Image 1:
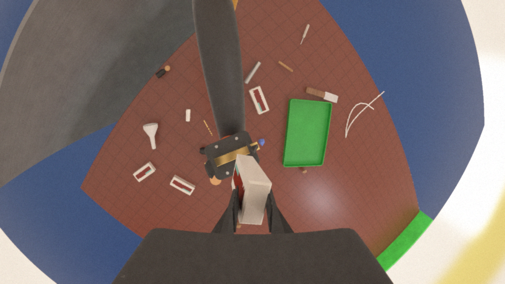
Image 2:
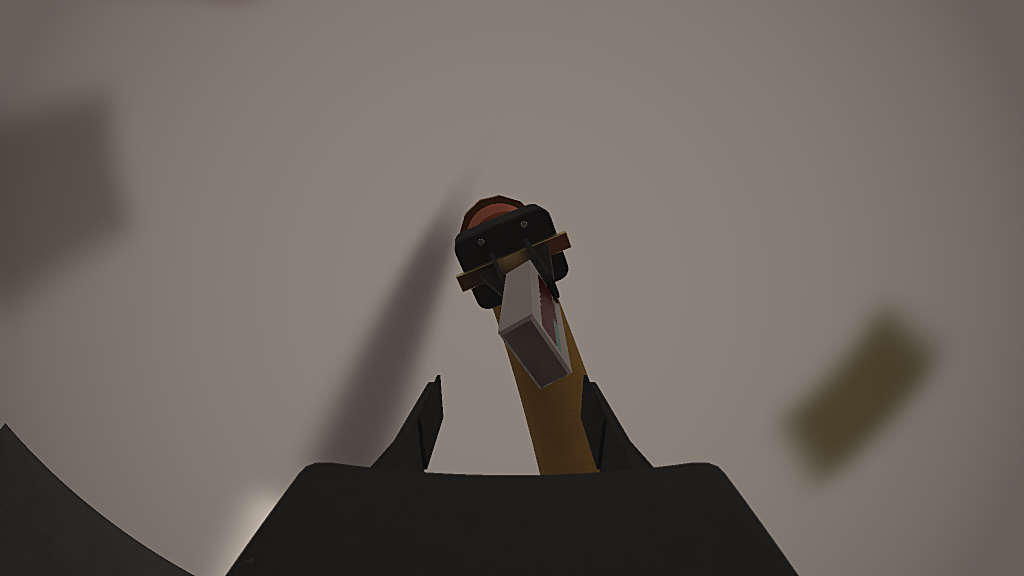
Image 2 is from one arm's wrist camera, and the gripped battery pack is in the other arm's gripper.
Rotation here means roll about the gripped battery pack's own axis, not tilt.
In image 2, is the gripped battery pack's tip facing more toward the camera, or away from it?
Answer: Toward

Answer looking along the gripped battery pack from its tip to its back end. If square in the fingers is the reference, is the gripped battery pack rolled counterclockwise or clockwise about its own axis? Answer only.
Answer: Counterclockwise
